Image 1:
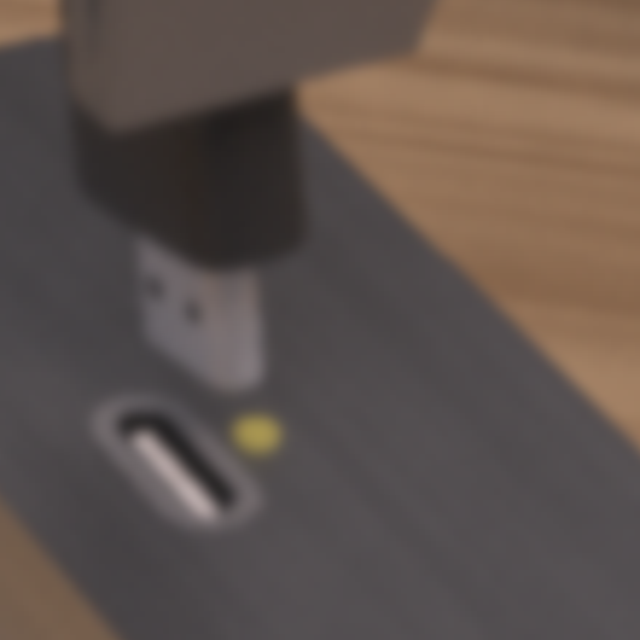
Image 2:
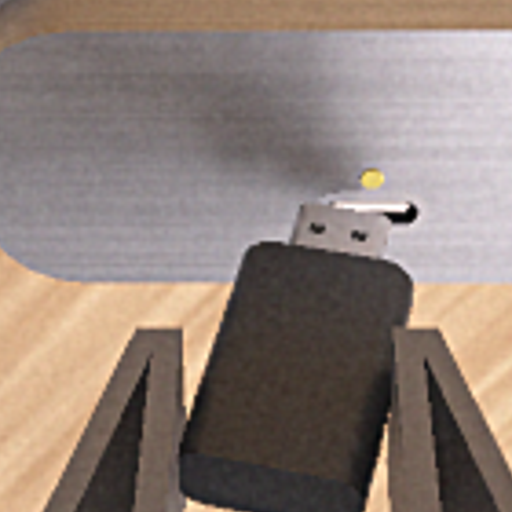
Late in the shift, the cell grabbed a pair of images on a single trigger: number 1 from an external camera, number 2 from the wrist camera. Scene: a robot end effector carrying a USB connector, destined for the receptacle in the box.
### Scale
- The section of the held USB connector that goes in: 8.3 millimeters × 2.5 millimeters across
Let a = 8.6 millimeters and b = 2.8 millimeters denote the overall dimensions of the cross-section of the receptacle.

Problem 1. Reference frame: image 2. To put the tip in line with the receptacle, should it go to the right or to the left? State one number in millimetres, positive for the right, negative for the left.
2.3
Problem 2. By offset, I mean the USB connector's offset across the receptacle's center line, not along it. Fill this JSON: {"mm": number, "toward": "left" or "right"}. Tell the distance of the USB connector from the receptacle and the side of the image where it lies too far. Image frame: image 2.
{"mm": 2.3, "toward": "left"}
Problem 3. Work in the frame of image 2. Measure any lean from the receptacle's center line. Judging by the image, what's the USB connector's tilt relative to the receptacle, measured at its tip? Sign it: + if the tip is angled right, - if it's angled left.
13°
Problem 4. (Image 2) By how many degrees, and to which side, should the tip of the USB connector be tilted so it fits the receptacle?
13° to the left
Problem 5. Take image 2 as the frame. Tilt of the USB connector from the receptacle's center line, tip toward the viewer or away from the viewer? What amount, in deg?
1° toward
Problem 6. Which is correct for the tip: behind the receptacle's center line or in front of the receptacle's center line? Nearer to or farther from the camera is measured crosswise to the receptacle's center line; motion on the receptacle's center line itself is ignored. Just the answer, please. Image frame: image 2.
in front
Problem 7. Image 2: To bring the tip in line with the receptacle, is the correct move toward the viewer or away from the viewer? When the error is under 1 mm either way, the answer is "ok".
away
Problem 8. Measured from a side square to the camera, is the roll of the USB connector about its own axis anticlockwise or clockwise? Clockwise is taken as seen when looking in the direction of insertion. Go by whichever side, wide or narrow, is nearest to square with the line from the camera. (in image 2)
anticlockwise
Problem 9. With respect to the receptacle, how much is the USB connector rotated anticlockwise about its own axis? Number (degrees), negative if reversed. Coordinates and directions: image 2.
0
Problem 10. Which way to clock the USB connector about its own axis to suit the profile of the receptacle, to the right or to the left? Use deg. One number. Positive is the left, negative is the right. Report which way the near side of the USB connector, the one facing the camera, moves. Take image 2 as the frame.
0
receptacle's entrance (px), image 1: (175, 461)
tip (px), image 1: (204, 359)
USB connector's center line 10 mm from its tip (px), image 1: (186, 157)
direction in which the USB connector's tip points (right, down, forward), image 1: [0.07, 0.94, 0.33]
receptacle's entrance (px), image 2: (370, 212)
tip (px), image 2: (345, 216)
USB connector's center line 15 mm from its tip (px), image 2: (308, 346)
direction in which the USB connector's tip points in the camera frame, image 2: [0.23, -0.51, 0.83]
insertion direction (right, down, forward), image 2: [0.00, -0.49, 0.87]
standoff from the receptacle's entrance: 3.3 mm
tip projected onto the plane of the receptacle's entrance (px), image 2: (344, 190)
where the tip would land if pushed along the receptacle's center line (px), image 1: (200, 418)
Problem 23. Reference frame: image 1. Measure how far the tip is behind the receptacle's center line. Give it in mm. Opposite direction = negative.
3.5
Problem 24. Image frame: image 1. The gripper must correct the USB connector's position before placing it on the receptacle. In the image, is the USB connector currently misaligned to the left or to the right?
To the right
